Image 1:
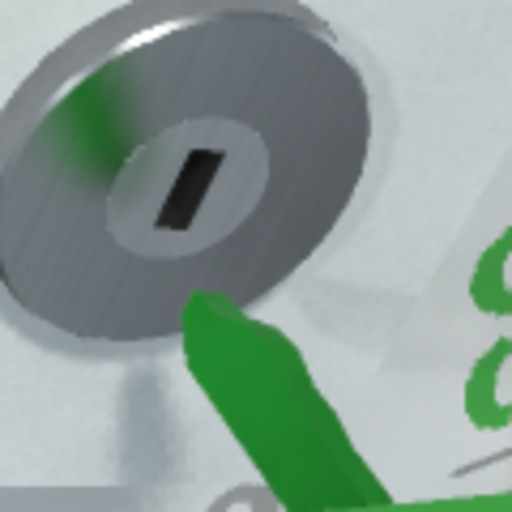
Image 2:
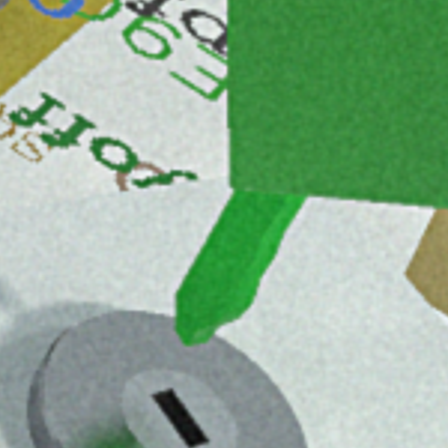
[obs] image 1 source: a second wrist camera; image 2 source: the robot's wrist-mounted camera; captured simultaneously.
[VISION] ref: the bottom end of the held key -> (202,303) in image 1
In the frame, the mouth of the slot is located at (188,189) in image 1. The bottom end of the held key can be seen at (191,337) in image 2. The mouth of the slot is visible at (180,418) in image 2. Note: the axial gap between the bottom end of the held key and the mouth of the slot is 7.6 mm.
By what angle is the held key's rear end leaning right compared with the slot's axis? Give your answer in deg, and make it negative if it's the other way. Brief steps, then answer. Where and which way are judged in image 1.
Leading end at (202,303)
20 mm back along its center line: (338,494)
If it were straight, that would be at (322,498)
The difference has a component of 15.9 px right
At about 14.59 px/mm, that's 15.9 / 14.59 = 1.1 mm
Its rear end leans asin(1.1 / 20) = 3° that way, so its leading end points left
So: 3
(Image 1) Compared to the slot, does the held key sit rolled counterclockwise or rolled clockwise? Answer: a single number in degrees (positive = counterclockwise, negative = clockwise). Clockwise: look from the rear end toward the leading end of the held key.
-5
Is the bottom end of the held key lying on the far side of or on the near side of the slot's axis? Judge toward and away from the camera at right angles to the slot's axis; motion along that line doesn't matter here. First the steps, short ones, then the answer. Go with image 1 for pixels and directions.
Image 1: leading end at (202,303), slot at (188,189)
Image 2: leading end at (191,337), slot at (180,418)
Let g be the gap along the axis, d the offset away from image 1's camera, and s the offset to the right in image 1
s ≈ -3.5 mm
In image 1 it looks 7.3 mm out along the axis: 0.74 g + 0.67 d + 0.01 s = 7.3
In image 2 it looks -3.5 mm across the axis (right is positive): -0.95 d + 0.31 s = -3.5
Solving: g = 7.6 mm, d = 2.5 mm
So: far side
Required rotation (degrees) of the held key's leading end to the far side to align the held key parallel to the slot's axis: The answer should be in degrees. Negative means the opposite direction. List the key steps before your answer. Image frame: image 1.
If it were straight, the held key would be seen about 50° from end-on
It's seen about 52° from end-on
Its rear end leans 52 - 50 = 2° to the far side, so its leading end points to the near side
So: 2
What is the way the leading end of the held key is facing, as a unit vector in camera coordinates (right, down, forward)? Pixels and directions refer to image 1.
[-0.51, -0.73, 0.45]
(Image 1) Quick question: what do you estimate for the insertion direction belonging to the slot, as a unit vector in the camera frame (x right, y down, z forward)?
[-0.46, -0.75, 0.48]
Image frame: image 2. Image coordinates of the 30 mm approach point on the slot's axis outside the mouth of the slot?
(312,210)
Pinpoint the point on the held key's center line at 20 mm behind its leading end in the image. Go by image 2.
(271,200)
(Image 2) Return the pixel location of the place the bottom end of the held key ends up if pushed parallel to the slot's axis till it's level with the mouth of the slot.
(160,386)
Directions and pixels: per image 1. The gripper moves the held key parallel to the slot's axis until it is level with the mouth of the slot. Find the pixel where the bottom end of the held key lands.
(161,235)
